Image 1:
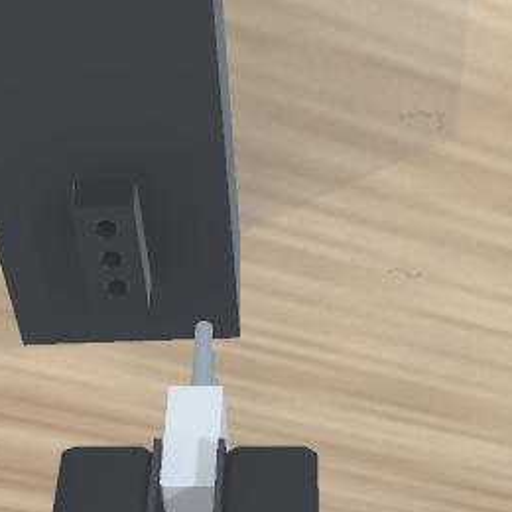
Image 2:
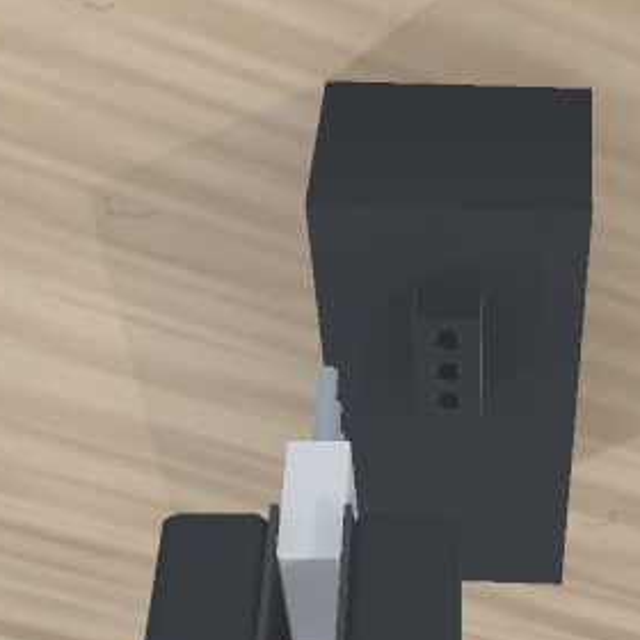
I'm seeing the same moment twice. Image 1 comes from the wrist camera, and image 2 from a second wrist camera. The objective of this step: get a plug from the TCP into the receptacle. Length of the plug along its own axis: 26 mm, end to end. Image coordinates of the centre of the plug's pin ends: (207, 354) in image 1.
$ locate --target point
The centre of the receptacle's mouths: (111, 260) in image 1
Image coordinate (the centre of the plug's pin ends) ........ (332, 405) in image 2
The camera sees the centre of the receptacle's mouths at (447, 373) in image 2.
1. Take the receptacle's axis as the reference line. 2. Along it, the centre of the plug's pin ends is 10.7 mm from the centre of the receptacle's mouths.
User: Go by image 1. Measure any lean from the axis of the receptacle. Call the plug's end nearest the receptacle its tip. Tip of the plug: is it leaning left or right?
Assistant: Right.
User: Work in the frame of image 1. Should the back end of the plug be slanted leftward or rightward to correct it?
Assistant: It should be slanted rightward.
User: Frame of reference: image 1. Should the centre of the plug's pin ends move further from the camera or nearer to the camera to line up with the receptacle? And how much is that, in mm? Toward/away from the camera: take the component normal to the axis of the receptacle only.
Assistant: Nearer, 4.4 mm
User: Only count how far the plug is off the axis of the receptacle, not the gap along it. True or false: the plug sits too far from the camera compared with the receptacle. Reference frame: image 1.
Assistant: True
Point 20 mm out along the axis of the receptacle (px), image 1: (101, 384)
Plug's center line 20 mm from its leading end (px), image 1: (197, 486)
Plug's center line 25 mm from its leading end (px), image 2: (317, 600)
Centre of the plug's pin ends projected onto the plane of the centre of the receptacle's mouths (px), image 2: (341, 332)
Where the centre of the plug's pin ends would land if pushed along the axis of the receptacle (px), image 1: (208, 292)
